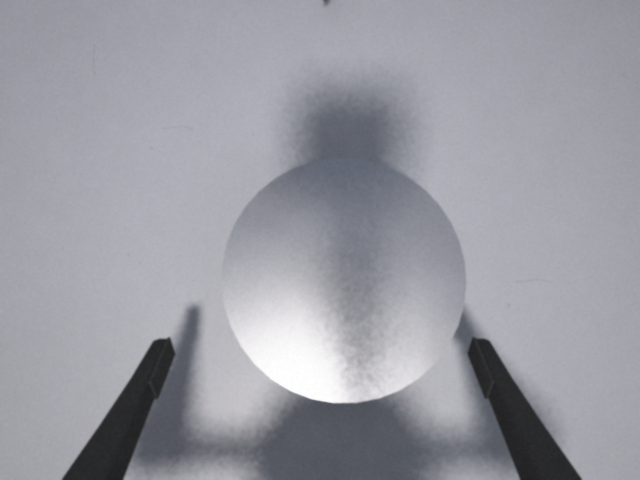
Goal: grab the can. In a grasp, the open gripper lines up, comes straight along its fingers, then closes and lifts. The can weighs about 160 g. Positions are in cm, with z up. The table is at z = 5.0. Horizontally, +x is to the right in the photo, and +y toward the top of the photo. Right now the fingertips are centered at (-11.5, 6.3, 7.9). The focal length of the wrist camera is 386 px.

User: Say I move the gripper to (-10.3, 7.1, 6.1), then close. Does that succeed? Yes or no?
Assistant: Yes

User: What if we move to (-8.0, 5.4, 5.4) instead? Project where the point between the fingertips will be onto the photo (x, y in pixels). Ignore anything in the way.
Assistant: (407, 362)

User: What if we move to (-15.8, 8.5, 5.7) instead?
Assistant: (219, 285)

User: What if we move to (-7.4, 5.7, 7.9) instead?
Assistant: (440, 363)
